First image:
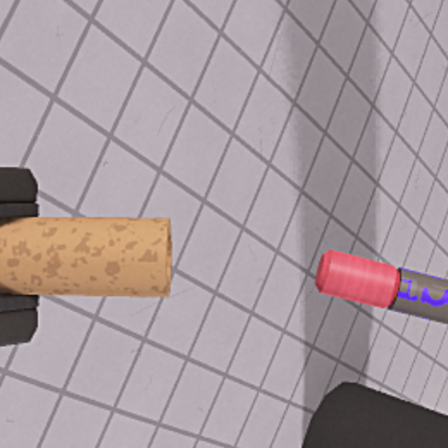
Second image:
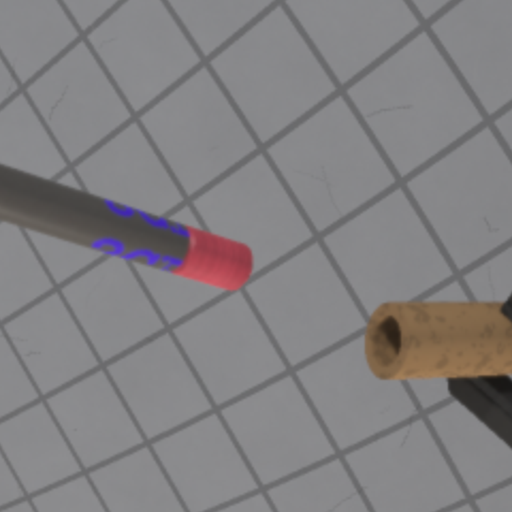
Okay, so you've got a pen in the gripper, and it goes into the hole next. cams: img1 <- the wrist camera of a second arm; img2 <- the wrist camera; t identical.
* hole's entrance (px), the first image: (169, 257)
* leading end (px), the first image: (319, 269)
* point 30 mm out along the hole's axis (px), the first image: (364, 258)
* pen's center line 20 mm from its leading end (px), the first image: (431, 297)
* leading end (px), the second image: (241, 268)
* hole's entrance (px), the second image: (386, 341)
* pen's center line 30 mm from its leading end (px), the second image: (81, 218)
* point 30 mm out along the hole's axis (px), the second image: (222, 340)
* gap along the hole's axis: 24 mm
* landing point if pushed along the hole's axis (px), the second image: (368, 272)
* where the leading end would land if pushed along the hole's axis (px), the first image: (174, 268)

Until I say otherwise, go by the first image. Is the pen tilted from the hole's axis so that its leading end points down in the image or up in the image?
up

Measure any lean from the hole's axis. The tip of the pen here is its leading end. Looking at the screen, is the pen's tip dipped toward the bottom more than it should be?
No

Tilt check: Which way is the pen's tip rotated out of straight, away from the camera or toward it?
The tip is rotated 3.3° toward the camera.

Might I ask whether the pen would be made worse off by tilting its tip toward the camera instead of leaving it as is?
Yes

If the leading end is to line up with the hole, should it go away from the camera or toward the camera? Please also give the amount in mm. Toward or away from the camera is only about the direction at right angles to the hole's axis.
toward, 12 mm

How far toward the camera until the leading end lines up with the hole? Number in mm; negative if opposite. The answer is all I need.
+12
